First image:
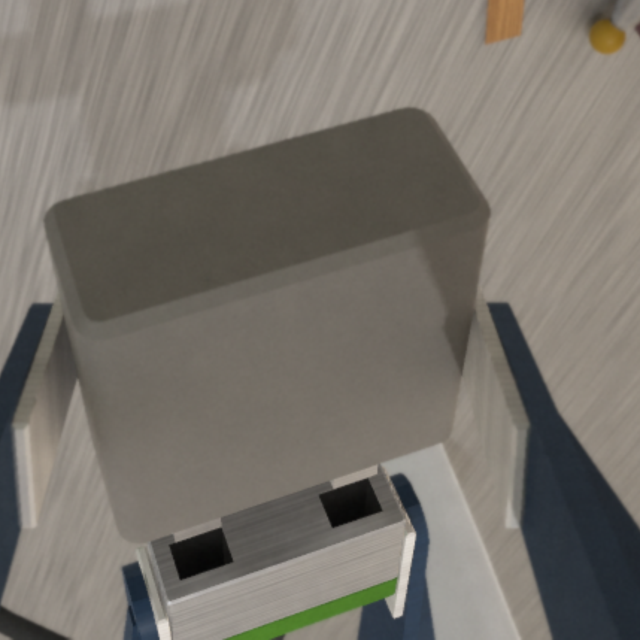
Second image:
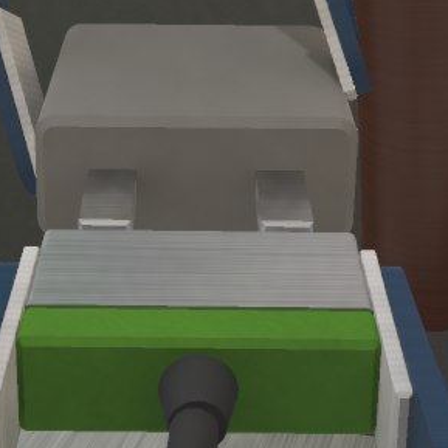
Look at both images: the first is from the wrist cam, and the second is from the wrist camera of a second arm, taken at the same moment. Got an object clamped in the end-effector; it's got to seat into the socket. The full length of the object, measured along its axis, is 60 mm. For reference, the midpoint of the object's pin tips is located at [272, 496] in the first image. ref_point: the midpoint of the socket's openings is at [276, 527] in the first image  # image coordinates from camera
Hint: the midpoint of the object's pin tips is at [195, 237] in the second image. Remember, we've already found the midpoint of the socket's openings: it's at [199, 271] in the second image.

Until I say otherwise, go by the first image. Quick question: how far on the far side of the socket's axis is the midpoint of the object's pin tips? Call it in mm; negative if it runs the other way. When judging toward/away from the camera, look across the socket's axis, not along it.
0
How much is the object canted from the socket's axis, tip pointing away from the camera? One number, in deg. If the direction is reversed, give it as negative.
0
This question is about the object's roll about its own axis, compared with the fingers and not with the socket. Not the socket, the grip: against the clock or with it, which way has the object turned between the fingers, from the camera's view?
against
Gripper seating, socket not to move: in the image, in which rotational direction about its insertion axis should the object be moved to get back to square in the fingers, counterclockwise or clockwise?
Clockwise
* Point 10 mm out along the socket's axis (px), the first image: [276, 492]
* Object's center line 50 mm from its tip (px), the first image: [267, 266]
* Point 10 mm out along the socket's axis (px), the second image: [200, 232]
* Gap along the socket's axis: 9 mm
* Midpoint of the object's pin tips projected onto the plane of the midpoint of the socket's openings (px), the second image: [195, 272]
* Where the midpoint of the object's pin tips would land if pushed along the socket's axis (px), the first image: [273, 527]
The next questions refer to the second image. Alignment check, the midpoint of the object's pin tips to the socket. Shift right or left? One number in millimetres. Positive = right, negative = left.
0
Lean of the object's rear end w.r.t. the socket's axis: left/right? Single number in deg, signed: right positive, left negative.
0
